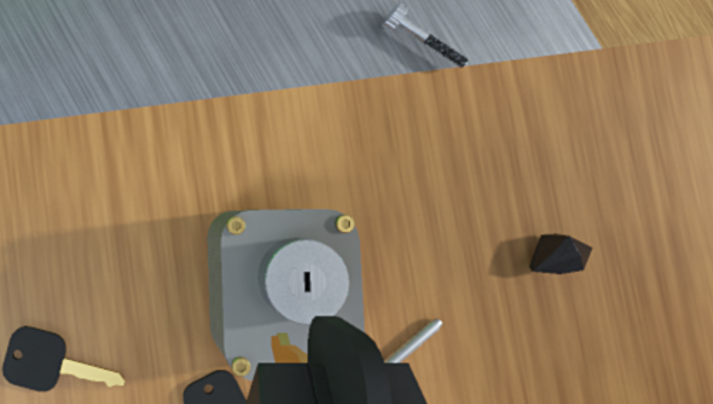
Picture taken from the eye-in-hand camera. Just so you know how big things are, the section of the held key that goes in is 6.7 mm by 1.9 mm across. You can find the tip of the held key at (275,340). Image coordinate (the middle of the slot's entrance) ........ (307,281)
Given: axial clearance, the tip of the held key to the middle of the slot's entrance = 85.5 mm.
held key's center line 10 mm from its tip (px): (288,354)
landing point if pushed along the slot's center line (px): (215,287)
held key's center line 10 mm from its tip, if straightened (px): (288,352)
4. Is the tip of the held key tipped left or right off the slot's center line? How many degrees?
0.2° left
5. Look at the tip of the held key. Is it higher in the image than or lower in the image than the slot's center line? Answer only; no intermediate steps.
lower
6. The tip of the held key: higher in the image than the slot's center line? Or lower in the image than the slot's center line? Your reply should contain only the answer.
lower
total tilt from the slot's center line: 2.5°
